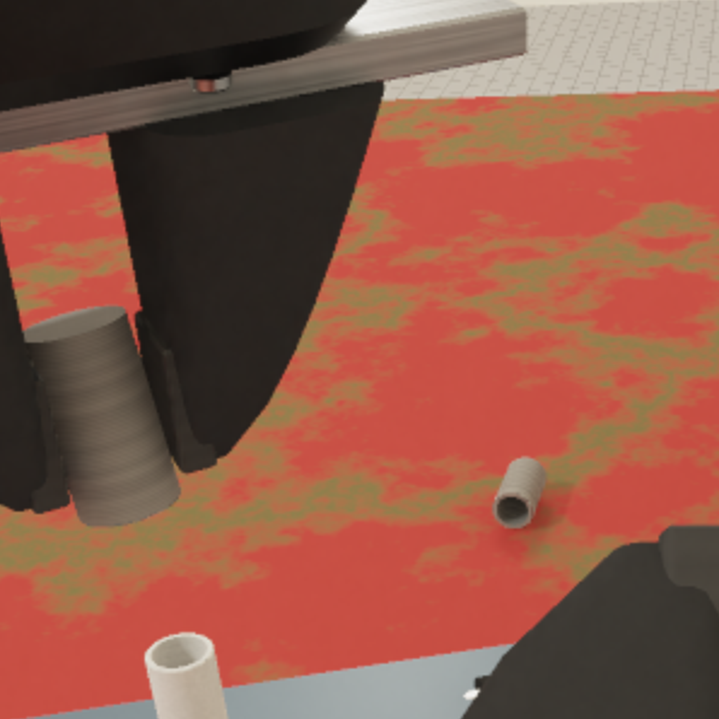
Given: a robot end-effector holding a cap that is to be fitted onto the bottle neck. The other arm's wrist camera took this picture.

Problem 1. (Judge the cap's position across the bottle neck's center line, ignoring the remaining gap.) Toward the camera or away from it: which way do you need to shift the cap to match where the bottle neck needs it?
Toward
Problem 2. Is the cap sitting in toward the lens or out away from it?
out
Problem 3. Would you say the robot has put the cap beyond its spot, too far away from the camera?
Yes
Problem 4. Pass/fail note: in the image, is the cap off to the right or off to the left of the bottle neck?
Off to the left
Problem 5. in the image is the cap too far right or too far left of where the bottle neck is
too far left
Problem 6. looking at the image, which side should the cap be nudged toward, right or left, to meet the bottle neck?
right
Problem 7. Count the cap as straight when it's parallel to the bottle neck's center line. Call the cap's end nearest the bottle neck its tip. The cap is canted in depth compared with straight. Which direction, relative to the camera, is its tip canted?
Toward the camera
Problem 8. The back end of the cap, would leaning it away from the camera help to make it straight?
No
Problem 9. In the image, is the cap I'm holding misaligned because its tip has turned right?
Yes
